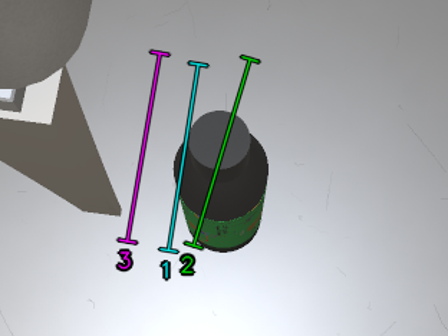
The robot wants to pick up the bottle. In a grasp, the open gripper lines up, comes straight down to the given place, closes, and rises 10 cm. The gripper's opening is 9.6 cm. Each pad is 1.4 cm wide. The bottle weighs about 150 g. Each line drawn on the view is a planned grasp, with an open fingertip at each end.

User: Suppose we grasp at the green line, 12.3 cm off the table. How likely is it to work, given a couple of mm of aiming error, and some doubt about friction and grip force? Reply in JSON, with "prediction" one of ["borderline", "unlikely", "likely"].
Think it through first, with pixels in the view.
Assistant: Open fingertips: [193, 245] and [250, 59]
Way in: clear.
The fingers overlap it by 1.4 cm from their tips.
Width at the pads: 2.7 cm
Once gripped, the pads press on it head-on.
Weight: about 150 g
Center of mass: [222, 189], 0.1 cm horizontally from the middle of where it's gripped
The pads can hold that.
Answer: {"prediction": "likely"}
